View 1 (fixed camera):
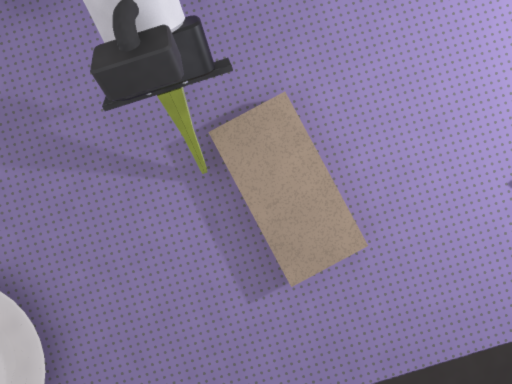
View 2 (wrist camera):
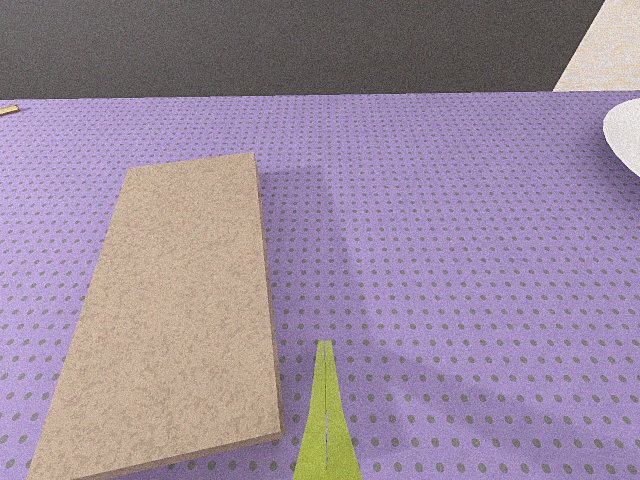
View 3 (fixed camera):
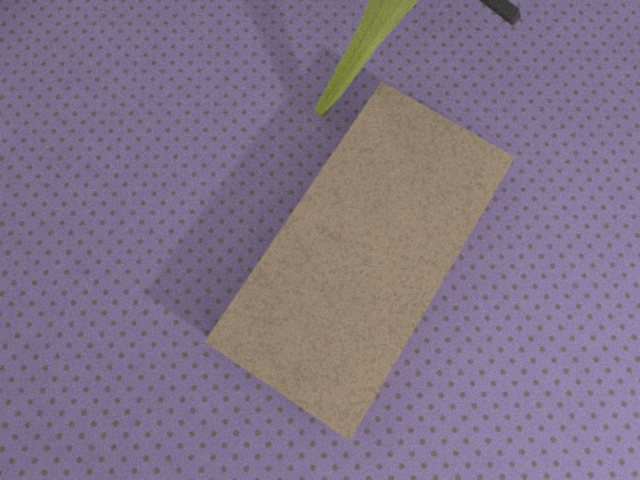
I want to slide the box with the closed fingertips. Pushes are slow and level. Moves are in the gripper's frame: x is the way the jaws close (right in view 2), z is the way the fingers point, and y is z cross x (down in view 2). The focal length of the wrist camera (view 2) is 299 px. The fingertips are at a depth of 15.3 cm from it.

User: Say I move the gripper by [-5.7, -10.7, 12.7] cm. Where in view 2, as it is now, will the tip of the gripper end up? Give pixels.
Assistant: [255, 153]

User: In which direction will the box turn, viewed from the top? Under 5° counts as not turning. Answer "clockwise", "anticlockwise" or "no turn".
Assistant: no turn
